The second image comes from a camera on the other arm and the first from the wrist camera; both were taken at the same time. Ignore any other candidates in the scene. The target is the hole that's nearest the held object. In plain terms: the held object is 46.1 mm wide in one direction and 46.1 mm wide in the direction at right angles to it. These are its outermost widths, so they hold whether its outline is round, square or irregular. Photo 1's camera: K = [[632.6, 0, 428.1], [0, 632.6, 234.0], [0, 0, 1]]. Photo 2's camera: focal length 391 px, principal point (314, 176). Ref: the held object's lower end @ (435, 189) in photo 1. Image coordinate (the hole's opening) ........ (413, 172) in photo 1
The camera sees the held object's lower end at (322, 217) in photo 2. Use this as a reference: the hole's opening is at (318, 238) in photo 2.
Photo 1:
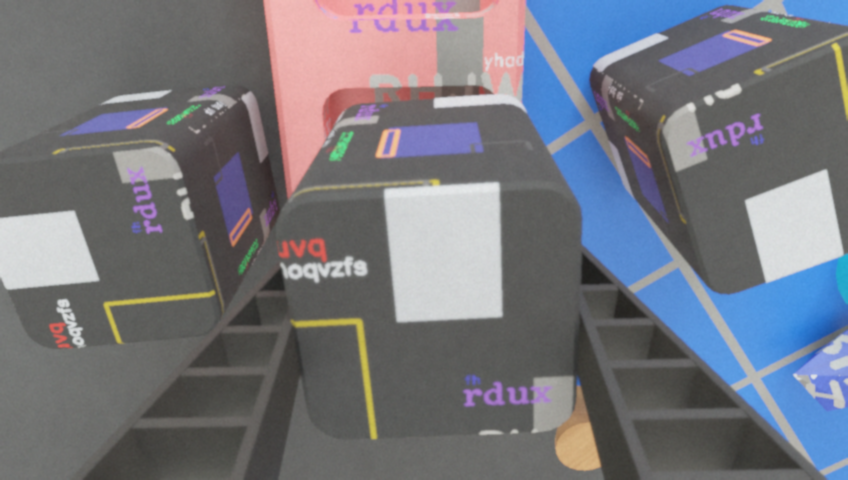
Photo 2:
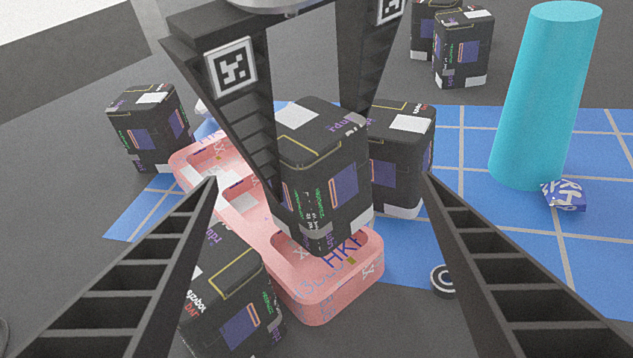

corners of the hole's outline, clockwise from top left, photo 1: (319, 88), (500, 84), (497, 248), (334, 251)
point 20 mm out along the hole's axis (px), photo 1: (411, 198)
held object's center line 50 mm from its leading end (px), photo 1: (435, 280)
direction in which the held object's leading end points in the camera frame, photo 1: [0.01, -0.40, 0.92]
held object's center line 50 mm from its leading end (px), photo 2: (309, 150)
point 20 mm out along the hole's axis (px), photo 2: (313, 215)
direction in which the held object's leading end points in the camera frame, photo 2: [0.15, 0.76, 0.63]
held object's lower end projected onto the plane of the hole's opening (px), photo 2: (325, 233)
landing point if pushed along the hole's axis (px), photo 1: (435, 171)
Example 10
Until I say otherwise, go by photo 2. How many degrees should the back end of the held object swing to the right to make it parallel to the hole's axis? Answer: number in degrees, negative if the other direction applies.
1
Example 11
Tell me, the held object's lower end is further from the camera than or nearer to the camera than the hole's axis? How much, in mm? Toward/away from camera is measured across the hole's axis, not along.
further, 3.3 mm
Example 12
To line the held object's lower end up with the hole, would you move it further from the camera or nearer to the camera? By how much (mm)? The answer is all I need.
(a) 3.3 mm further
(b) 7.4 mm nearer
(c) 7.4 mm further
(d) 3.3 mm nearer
d
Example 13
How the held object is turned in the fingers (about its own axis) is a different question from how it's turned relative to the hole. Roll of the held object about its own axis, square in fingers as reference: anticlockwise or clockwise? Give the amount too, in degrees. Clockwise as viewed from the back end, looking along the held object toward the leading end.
anticlockwise, 2°
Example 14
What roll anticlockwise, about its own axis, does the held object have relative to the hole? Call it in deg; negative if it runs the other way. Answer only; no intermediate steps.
2
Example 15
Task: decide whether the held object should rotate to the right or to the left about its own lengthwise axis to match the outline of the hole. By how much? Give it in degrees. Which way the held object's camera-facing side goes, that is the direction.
left, 2°
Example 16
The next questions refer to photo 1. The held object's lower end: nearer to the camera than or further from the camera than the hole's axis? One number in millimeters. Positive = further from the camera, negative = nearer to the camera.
-0.4
